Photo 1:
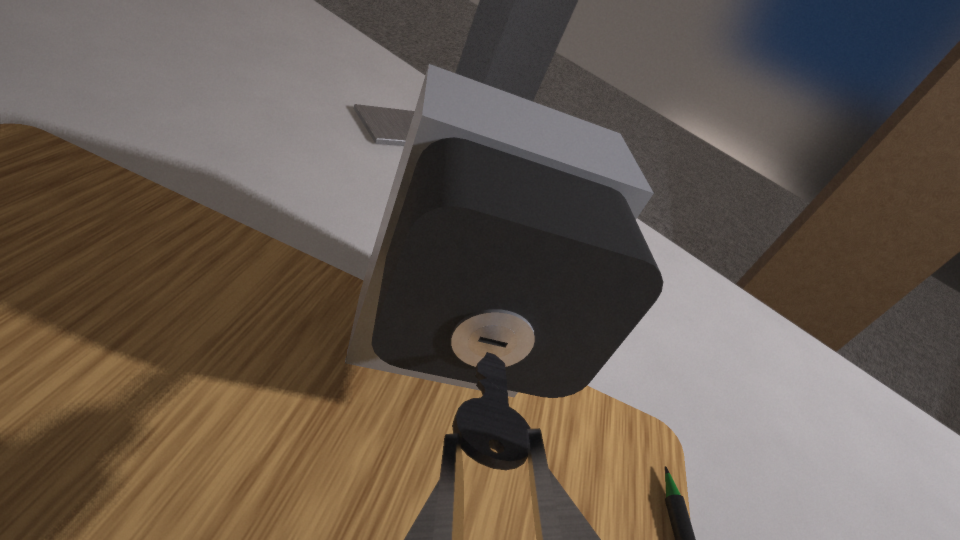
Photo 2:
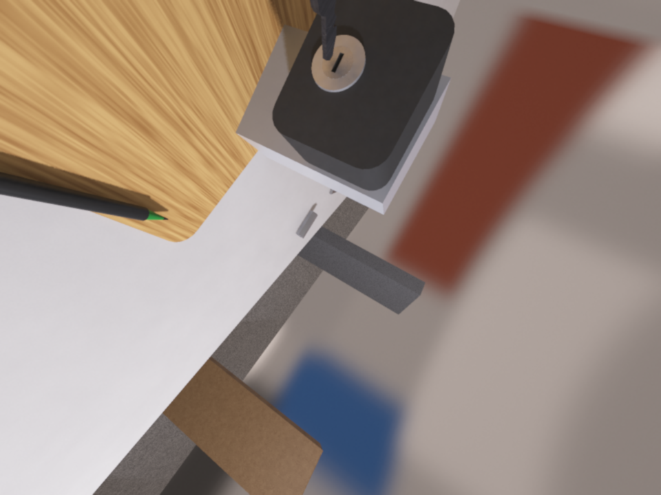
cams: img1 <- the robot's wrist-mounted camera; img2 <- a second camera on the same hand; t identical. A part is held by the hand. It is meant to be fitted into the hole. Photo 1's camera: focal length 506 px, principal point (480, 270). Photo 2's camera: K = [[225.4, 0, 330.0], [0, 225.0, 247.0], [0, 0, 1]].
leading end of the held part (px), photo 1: (489, 355)
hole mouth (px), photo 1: (492, 342)
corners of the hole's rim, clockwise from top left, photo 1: (480, 336), (508, 342), (505, 347), (477, 341)
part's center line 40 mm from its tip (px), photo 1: (494, 458)
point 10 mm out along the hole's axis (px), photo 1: (494, 368)
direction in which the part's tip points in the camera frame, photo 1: [-0.01, -0.44, 0.90]
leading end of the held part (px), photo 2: (329, 56)
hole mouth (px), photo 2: (337, 62)
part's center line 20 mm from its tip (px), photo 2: (329, 9)
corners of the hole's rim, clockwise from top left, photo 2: (340, 52), (344, 53), (335, 73), (330, 71)
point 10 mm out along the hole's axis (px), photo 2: (332, 43)
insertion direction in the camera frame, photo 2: [0.25, 0.01, 0.97]
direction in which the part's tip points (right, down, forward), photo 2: [0.00, 0.00, 1.00]
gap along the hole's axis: 2.4 mm
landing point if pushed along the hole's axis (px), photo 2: (330, 60)
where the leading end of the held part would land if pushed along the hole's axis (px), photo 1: (489, 349)

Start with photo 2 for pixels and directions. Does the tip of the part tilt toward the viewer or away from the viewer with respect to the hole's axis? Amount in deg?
away, 5°

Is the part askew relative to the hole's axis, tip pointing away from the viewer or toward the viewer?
away

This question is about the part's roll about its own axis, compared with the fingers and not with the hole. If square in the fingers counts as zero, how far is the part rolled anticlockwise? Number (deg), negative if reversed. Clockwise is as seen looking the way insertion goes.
-24

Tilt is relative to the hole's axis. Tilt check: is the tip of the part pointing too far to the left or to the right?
left

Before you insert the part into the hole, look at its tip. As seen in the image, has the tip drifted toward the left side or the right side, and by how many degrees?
The left side, 14 degrees

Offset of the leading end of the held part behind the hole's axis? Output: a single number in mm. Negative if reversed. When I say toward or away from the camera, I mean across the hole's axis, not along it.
2.3

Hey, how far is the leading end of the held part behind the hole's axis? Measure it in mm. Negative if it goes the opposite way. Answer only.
2.3

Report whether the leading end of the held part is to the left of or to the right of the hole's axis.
left

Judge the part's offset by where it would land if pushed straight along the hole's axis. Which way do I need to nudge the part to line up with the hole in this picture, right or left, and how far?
Right, 2.7 mm
